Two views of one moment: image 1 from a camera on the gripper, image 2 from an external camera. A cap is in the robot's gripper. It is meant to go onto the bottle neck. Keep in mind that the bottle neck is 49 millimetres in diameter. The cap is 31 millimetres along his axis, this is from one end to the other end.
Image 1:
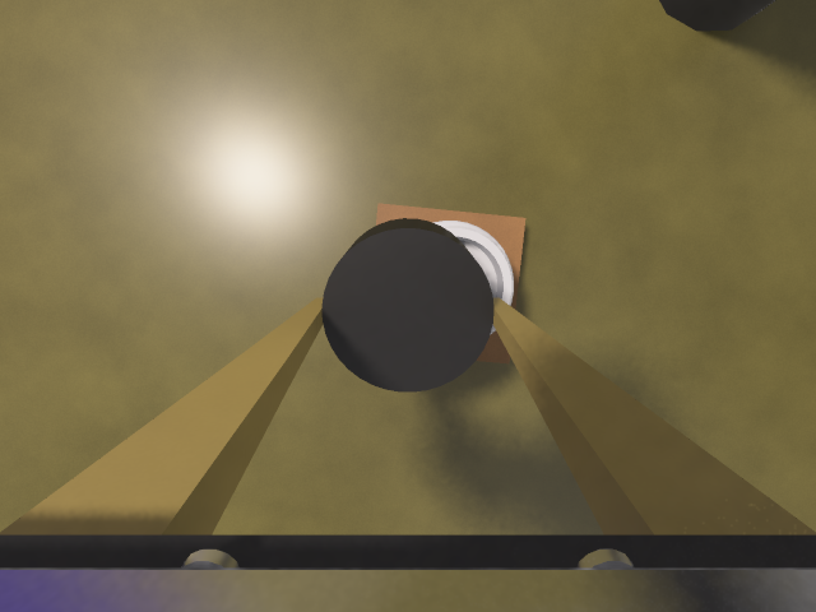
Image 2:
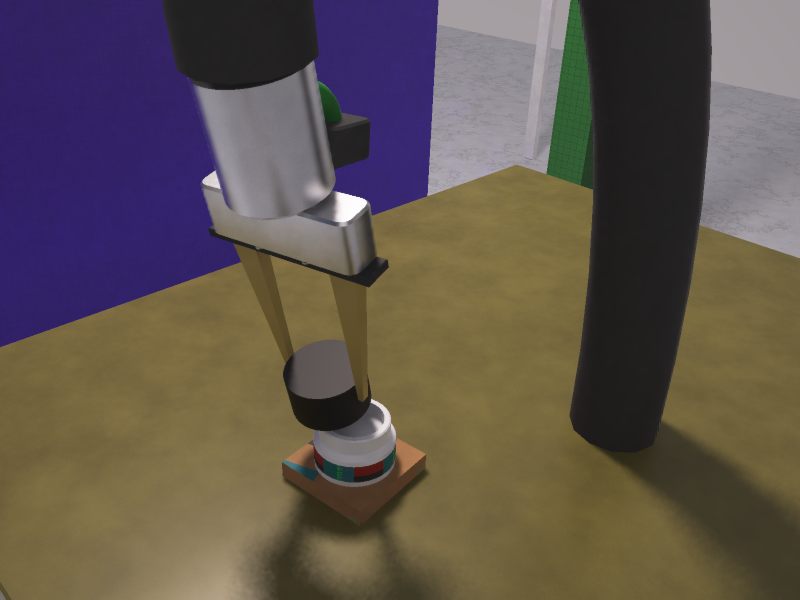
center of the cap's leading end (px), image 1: [408, 289]
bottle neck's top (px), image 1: [454, 286]
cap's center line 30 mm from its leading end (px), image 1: [408, 313]
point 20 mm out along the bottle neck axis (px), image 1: [461, 288]
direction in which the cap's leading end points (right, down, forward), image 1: [0.00, -0.29, 0.96]
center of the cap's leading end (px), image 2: [331, 400]
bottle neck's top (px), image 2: [355, 417]
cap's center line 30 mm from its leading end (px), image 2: [324, 369]
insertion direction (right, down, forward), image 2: [-0.03, 0.87, 0.50]
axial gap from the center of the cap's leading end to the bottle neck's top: 7.1 mm
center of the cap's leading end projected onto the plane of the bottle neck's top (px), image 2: [332, 408]
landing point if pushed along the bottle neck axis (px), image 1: [407, 289]
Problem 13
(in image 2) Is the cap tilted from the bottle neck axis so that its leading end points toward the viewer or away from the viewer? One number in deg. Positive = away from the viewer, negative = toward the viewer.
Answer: +10
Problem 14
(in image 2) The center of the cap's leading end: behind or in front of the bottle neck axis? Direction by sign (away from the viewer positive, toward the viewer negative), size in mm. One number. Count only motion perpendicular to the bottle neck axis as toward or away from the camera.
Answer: +10.4
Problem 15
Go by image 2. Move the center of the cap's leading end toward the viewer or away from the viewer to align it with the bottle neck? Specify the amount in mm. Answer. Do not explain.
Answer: toward, 10.4 mm
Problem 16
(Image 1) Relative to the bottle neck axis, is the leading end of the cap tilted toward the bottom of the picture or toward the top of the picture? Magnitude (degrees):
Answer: up, 13°
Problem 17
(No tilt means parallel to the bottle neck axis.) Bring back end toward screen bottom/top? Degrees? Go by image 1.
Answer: Toward screen top, 13°
